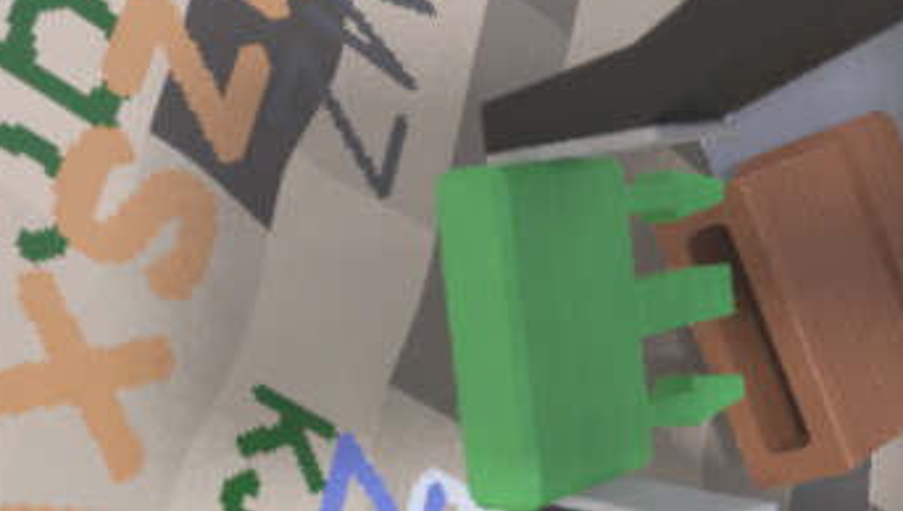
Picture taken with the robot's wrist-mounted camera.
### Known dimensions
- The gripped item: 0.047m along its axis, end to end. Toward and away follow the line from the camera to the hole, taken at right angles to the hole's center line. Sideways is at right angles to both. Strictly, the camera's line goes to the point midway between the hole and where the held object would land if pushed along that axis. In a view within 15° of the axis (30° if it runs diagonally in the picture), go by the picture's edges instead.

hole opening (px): (747, 340)
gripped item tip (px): (712, 289)
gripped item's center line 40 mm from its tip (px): (524, 332)
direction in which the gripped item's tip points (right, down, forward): [0.57, -0.11, 0.82]
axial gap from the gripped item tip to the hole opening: 12.5 mm
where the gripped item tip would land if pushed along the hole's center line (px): (765, 263)
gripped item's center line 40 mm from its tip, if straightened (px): (502, 391)
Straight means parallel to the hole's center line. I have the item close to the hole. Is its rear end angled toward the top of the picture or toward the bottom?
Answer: Top
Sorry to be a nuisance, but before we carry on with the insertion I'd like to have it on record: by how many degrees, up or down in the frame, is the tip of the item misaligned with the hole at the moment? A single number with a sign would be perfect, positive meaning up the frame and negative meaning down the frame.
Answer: -6°
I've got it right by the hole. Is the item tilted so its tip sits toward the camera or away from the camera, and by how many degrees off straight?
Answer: Tip away from the camera, 8°
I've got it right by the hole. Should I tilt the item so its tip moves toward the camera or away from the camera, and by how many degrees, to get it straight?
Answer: Tip toward the camera, 8°
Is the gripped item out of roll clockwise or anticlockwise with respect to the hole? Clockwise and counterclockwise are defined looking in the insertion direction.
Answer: clockwise
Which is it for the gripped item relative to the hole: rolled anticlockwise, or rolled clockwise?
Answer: clockwise
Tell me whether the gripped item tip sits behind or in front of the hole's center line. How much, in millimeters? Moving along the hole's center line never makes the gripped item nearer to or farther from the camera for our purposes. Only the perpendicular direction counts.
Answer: in front, 7.8 mm
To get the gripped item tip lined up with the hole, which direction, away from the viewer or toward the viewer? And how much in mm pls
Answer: away, 7.8 mm
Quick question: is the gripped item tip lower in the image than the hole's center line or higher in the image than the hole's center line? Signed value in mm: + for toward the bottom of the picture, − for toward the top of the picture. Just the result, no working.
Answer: -7.5
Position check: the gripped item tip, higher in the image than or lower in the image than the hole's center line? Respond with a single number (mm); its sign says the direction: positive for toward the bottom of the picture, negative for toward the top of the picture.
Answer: -7.5
